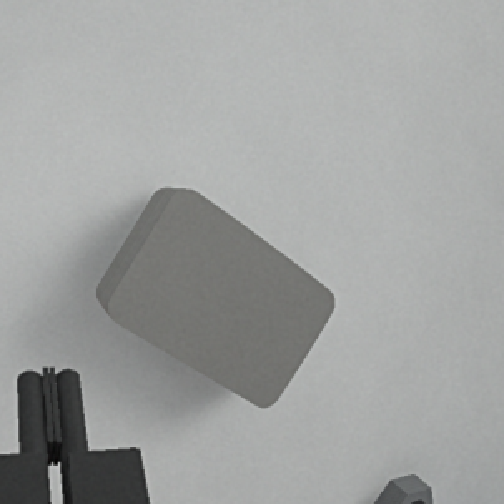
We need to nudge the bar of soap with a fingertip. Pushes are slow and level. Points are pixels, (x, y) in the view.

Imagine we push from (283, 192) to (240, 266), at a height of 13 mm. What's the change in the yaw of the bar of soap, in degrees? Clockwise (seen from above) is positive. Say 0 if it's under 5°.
0
